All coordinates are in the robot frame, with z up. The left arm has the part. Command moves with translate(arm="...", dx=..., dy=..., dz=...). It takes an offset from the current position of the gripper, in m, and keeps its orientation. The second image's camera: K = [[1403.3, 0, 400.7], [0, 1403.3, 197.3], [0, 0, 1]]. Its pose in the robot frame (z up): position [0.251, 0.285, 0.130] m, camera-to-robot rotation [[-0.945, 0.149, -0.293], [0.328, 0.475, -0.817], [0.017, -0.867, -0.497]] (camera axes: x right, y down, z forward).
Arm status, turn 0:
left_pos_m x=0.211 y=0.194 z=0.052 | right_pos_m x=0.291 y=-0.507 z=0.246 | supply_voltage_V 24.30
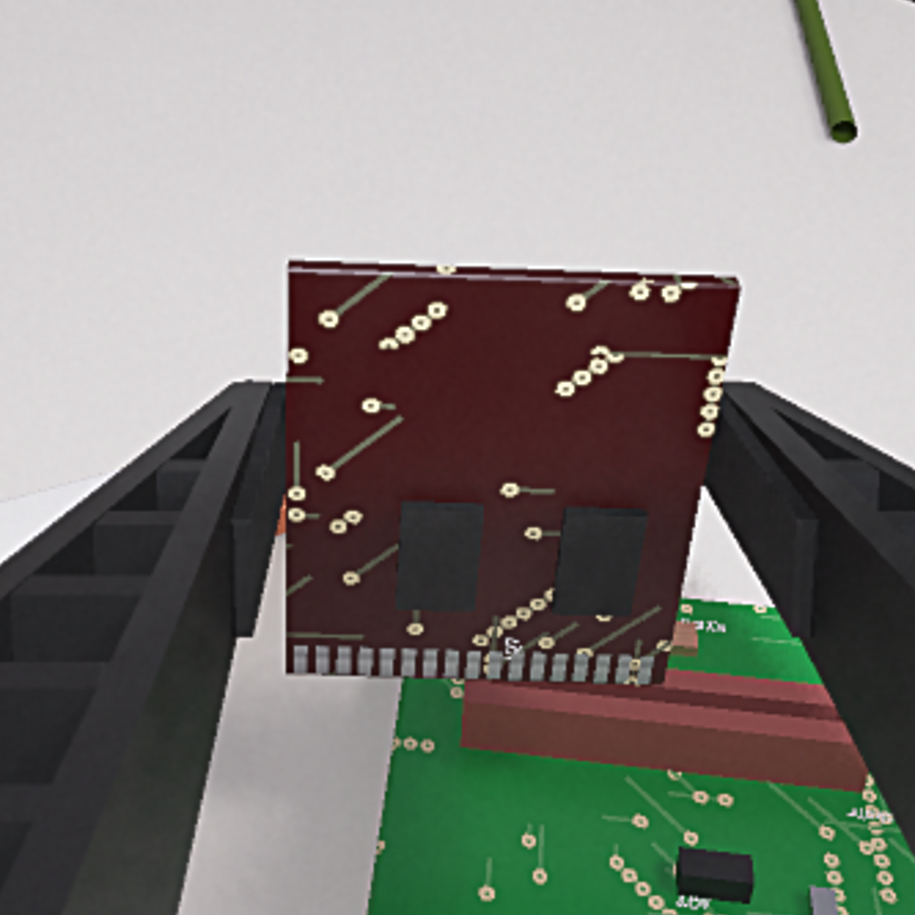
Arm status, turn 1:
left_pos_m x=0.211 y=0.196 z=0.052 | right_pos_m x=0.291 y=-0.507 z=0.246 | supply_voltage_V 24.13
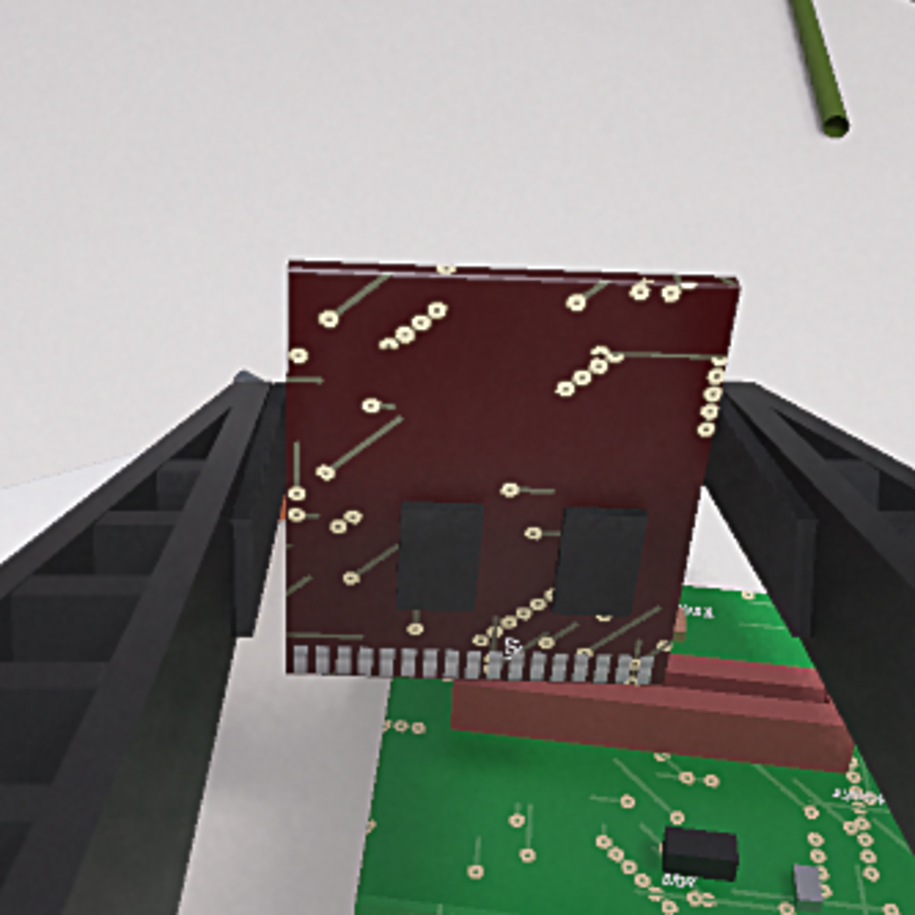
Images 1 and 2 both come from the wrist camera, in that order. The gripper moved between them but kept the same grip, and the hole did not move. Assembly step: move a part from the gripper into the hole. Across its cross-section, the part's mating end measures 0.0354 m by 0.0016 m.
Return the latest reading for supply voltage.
24.13 V
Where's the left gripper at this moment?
x=0.211 y=0.196 z=0.052
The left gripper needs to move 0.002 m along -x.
translate(arm="left", dx=-0.002, dy=0.000, dz=0.000)
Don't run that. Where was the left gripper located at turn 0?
x=0.211 y=0.194 z=0.052
